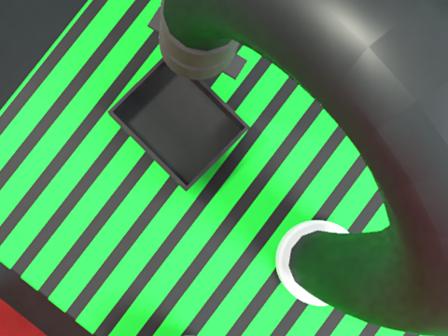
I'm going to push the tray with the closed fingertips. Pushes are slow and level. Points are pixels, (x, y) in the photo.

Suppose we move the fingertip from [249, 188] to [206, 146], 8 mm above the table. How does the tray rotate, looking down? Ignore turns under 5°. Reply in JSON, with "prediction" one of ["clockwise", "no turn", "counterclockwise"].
{"prediction": "no turn"}
